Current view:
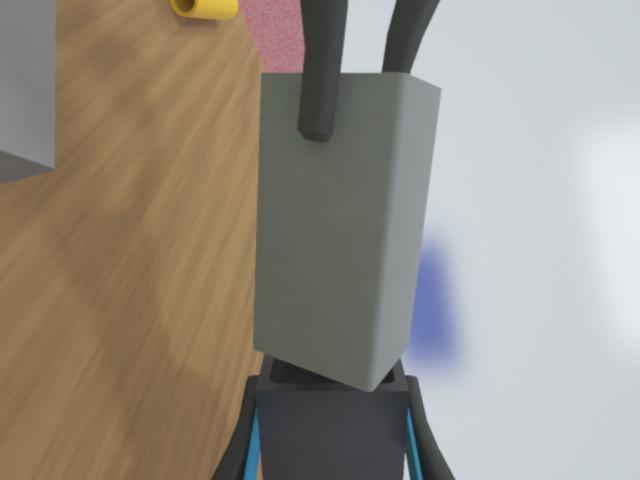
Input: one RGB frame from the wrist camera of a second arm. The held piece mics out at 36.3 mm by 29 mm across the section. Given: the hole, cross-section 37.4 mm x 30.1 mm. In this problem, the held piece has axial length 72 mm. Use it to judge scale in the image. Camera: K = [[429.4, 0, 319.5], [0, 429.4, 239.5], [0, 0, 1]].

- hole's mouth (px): (331, 353)
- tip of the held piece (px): (332, 346)
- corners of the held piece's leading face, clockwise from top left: (250, 348), (304, 313), (409, 345), (371, 393)
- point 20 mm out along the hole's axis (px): (331, 298)
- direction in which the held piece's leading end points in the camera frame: [-0.07, 0.97, 0.25]
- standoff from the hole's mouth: 1.2 cm
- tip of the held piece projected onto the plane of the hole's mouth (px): (332, 380)

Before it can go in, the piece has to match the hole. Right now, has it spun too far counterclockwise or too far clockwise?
clockwise

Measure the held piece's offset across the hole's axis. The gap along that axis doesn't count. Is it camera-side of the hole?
Yes.

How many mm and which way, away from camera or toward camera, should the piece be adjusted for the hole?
14 mm away from the camera.

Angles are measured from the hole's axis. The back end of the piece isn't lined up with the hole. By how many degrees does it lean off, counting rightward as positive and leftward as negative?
+5°

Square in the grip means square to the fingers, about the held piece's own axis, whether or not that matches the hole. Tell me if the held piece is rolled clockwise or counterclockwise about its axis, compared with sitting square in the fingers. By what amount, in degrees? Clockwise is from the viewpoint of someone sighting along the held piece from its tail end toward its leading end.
counterclockwise, 4 deg

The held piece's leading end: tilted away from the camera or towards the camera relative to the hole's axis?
towards

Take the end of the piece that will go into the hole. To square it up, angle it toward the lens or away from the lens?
Away from the lens

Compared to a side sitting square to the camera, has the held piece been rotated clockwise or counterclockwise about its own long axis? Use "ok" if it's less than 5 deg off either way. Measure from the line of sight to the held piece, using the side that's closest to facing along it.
clockwise
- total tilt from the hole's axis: 7 deg
